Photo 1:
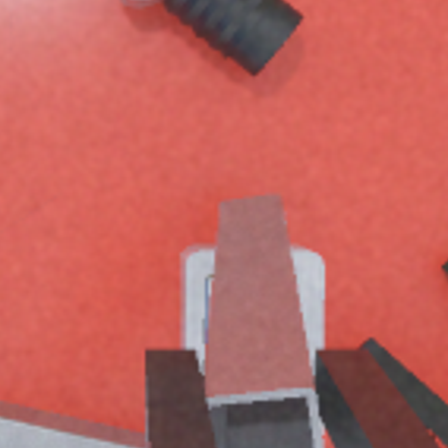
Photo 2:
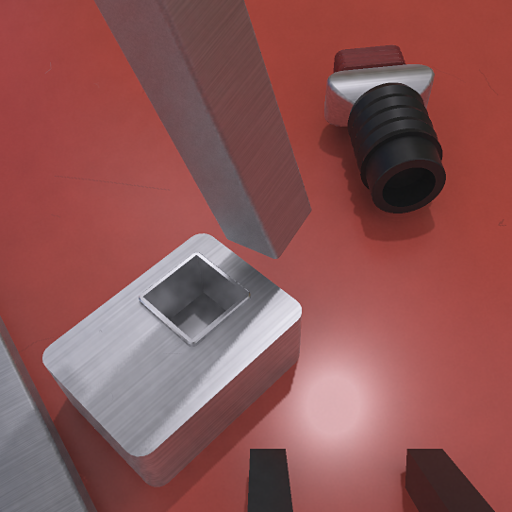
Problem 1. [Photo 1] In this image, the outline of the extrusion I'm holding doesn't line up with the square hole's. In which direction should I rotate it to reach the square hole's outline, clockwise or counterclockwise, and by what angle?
Clockwise, 9°.
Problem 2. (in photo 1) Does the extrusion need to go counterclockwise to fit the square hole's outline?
No
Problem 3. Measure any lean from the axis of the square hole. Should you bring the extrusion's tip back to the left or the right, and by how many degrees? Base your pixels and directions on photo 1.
The left, 7°
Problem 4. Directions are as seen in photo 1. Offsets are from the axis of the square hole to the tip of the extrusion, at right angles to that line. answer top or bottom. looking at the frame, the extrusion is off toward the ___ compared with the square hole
top
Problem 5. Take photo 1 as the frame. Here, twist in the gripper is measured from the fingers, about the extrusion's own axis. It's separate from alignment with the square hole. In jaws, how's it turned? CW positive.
-10°
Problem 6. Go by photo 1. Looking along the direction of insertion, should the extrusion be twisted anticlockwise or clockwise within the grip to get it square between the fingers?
clockwise
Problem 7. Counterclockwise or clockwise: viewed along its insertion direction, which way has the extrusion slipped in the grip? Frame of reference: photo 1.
It has slipped counterclockwise in the grip.
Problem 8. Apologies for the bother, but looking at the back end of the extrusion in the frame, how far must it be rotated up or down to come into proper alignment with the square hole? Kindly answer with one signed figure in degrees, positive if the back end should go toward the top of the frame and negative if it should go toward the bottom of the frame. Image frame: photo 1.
+13°
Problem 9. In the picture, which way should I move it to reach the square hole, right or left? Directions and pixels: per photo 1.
left
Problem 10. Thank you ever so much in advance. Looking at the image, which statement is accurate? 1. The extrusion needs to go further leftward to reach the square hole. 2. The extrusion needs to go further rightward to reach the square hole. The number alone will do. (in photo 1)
1
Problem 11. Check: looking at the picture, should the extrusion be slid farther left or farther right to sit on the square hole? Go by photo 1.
Farther left
